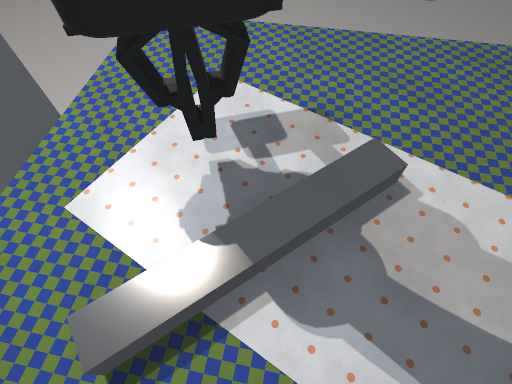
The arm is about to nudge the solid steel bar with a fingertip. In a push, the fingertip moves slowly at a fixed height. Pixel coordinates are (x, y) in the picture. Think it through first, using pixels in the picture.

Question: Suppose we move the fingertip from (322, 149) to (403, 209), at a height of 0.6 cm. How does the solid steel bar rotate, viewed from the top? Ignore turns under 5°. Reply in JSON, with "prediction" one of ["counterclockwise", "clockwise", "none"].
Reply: Center of mass: (260, 237)
Looking along the push, its line passes 10.0 cm left of the center of mass.
Pushing on the left turns it clockwise.
Answer: {"prediction": "clockwise"}
